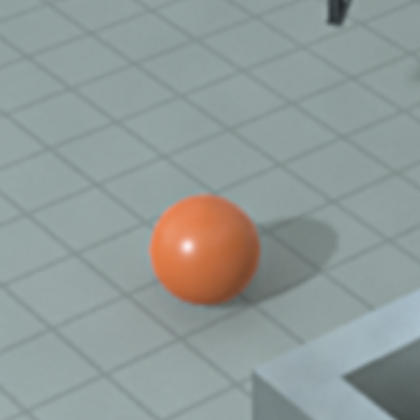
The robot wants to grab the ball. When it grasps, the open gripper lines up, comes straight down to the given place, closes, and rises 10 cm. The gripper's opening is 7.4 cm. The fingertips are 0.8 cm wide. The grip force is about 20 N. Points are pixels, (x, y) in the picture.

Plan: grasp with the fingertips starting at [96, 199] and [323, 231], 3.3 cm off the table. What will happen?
It slips out of the fingers as they lift.
